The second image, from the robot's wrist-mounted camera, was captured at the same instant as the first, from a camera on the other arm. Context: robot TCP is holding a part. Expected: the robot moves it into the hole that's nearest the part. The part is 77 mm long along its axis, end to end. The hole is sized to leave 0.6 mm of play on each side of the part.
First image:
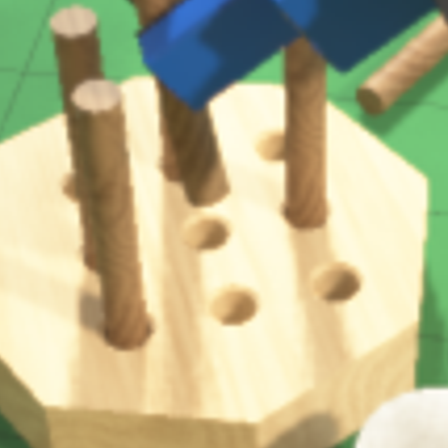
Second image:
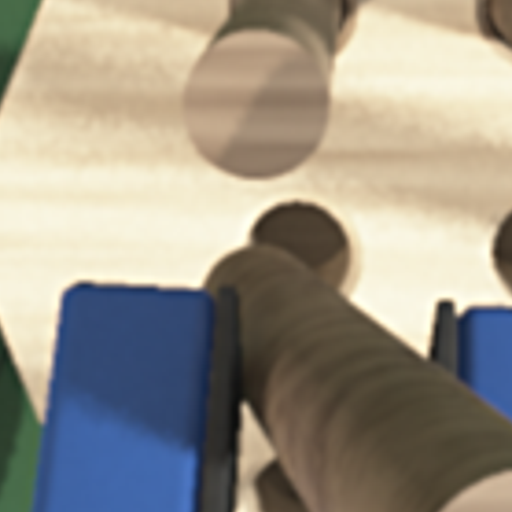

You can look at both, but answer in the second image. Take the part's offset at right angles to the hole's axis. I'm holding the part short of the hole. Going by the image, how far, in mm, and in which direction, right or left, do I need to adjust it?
1.7 mm, right
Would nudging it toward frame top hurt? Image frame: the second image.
Yes
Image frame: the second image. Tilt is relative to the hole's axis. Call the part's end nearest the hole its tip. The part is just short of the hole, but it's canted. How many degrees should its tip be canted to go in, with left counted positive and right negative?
-10°
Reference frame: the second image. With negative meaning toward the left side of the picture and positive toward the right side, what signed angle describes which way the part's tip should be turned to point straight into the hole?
+10°
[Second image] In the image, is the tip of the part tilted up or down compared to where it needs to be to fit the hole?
down
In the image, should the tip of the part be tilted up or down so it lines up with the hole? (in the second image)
up
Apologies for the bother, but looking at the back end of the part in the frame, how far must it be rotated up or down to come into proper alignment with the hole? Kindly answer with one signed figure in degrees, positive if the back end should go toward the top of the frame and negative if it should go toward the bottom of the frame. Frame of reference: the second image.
-7°
